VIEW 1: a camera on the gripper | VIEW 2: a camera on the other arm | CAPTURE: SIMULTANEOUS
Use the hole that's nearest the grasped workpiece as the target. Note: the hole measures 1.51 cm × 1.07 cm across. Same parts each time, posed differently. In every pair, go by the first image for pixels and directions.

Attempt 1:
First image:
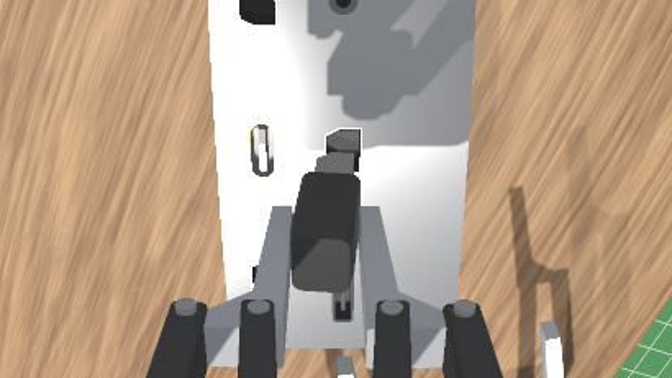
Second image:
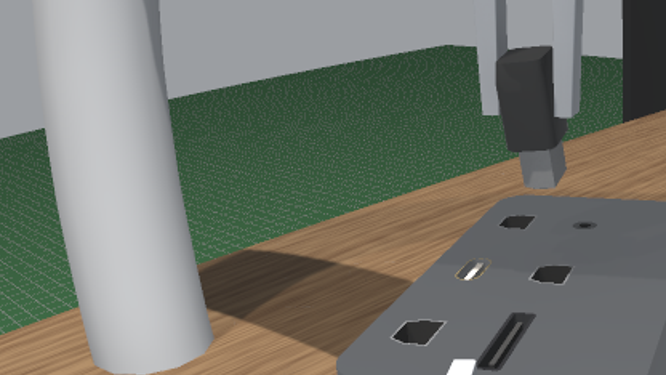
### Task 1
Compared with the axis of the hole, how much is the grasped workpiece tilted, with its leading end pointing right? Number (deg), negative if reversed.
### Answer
6
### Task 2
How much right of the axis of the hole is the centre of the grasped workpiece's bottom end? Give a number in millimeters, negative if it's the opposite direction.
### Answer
-2.5
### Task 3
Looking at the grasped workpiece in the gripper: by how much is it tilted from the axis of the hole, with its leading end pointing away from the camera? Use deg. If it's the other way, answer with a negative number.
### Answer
-8
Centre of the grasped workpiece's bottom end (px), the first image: [335, 173]
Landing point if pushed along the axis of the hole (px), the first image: [334, 133]

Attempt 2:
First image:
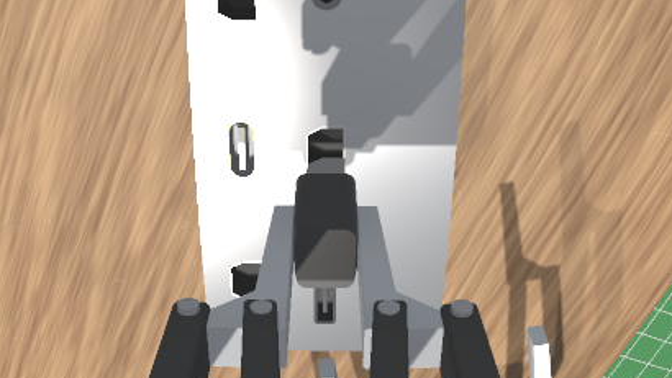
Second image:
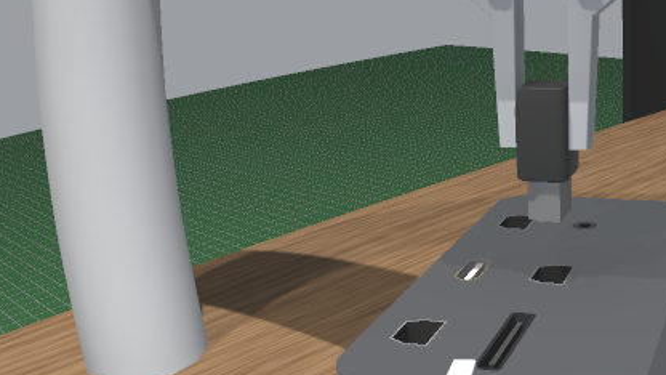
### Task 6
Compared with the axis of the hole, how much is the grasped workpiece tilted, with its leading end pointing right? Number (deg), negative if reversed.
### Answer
0
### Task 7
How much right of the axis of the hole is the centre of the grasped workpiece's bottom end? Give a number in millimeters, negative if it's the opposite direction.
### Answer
0.0
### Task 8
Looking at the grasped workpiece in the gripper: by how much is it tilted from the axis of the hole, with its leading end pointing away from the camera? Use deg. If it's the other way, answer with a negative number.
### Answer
0
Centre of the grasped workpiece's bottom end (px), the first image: [325, 180]
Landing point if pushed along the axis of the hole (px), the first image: [325, 150]

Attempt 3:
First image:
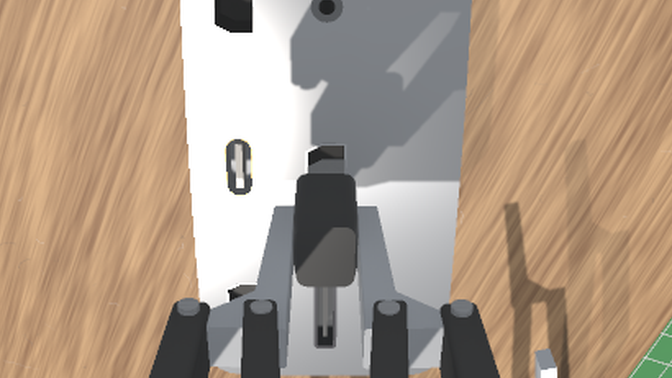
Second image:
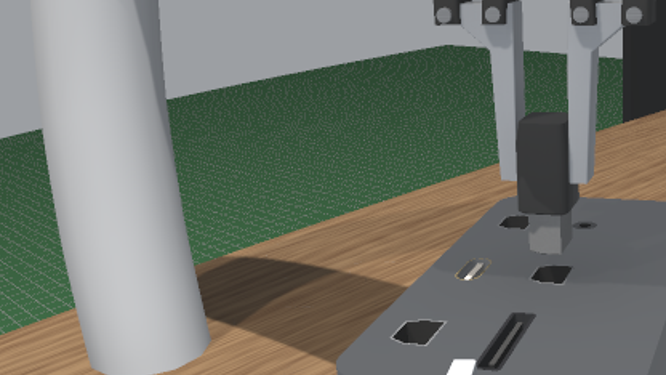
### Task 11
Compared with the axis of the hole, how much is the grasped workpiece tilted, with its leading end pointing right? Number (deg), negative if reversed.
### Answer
0
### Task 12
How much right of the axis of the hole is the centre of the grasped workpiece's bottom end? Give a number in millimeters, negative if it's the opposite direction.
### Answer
0.0
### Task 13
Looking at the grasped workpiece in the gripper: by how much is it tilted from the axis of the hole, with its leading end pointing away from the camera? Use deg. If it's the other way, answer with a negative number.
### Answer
0
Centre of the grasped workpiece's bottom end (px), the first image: [325, 182]
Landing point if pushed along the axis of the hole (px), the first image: [326, 168]
